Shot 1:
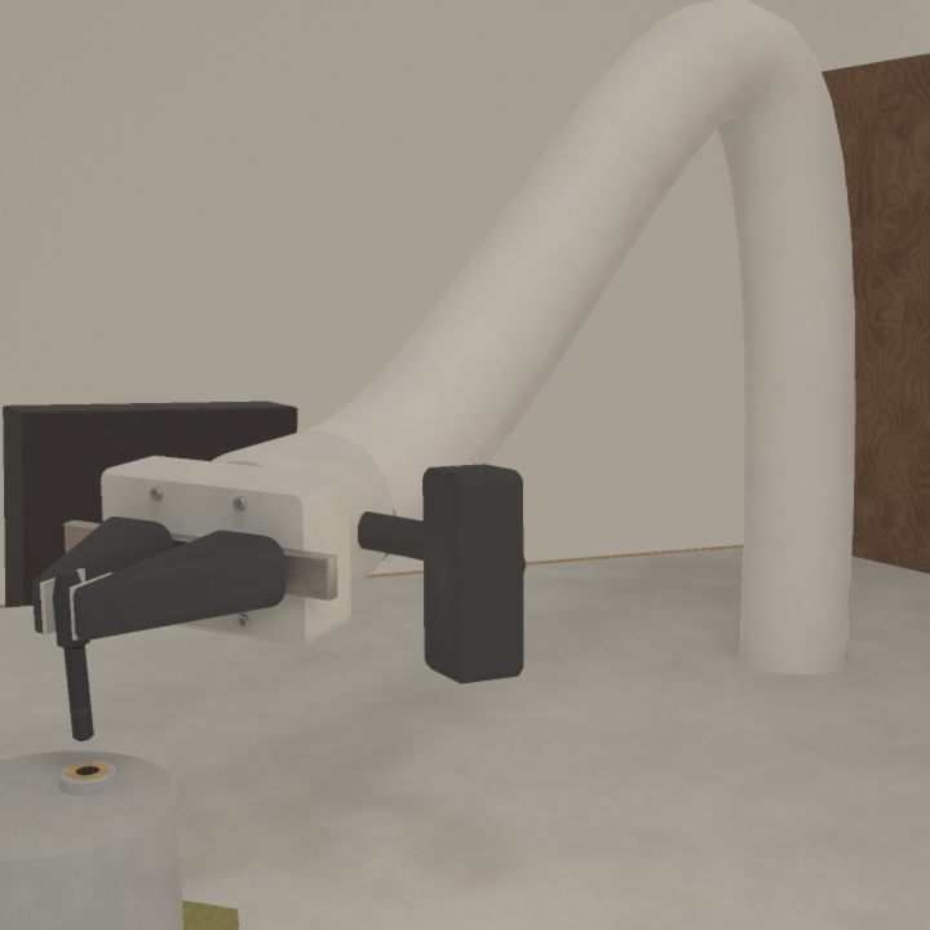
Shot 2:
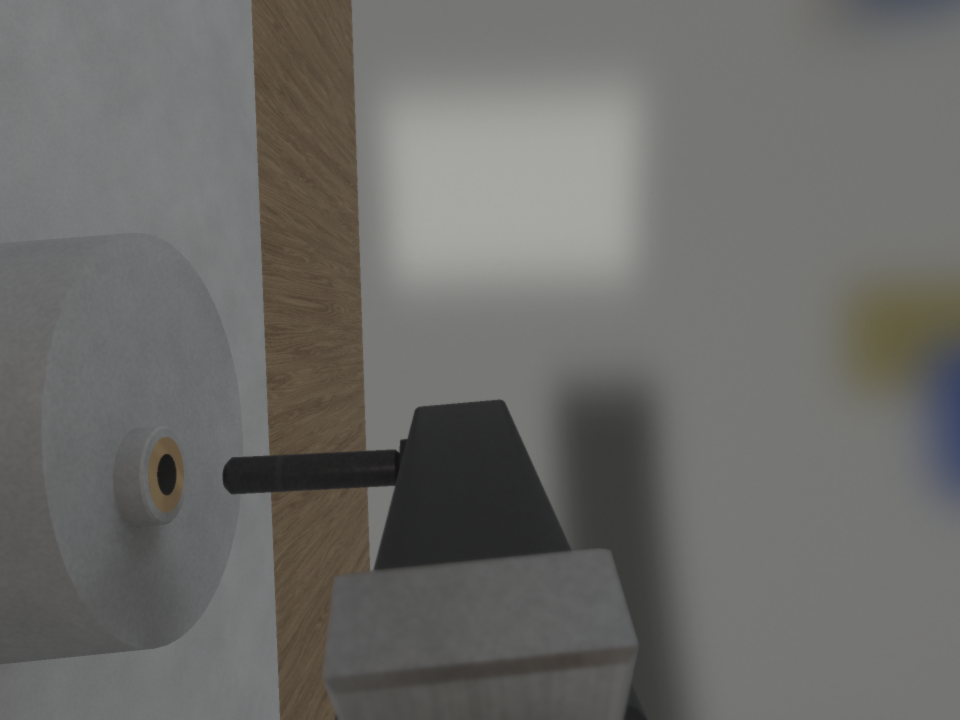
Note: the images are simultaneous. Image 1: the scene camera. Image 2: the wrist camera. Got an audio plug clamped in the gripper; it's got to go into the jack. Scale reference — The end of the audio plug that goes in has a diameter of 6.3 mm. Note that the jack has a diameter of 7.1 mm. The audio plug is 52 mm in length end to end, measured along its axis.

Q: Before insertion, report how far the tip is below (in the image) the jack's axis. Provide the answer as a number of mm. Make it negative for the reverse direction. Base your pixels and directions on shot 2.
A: 1.2
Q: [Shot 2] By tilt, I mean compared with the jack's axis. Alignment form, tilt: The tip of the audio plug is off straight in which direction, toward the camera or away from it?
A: The tip is off straight by 2° toward the camera.
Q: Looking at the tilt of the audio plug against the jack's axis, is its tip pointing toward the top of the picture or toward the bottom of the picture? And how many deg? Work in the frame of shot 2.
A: 2° up
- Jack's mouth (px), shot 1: (87, 770)
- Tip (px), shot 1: (83, 738)
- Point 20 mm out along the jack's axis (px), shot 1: (83, 708)
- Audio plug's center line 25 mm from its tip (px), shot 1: (75, 659)
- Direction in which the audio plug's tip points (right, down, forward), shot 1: [0.05, 0.98, 0.17]
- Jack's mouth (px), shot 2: (166, 474)
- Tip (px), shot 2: (226, 476)
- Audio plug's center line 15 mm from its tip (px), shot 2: (315, 471)
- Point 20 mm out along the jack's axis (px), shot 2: (284, 463)
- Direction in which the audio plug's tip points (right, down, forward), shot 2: [-1.00, 0.04, -0.07]
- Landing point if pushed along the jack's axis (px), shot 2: (168, 481)
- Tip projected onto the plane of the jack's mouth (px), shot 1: (85, 769)
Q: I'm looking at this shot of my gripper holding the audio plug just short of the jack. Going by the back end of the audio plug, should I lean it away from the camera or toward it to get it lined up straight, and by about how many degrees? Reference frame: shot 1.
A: Toward the camera, 2°
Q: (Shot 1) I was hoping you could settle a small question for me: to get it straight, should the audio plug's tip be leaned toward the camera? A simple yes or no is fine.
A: No
